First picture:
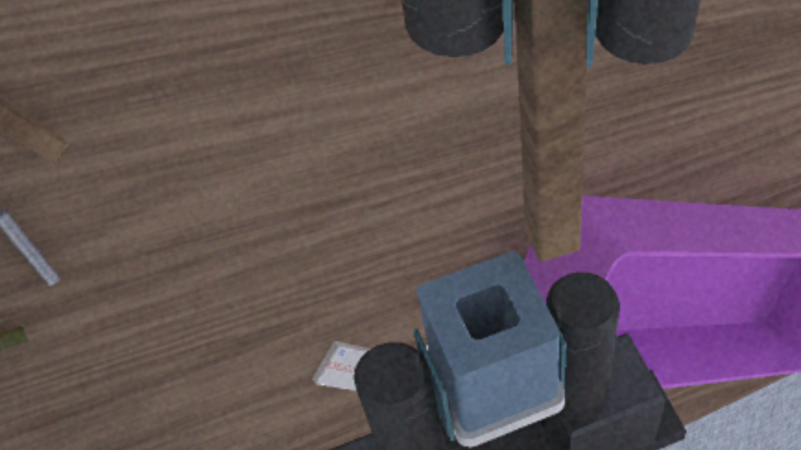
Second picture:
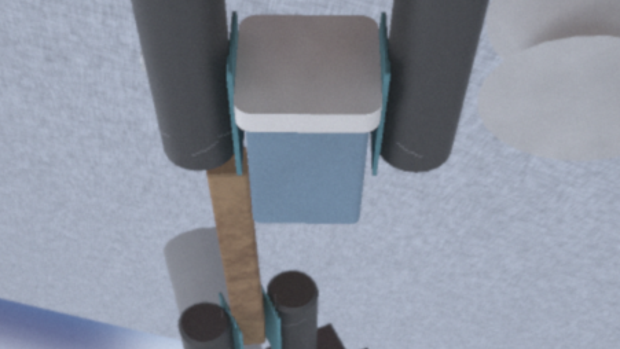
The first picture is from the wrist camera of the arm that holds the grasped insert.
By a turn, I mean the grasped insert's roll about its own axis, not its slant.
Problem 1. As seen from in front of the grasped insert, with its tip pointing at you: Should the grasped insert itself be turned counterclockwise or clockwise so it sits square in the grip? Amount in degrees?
Counterclockwise, 22 degrees
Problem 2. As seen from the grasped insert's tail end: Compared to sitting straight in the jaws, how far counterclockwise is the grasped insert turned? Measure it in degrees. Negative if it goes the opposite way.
22
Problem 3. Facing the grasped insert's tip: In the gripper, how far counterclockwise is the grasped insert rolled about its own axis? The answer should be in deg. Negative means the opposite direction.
-22
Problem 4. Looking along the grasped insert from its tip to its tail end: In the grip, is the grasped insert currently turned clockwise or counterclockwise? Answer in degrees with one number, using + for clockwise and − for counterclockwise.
22
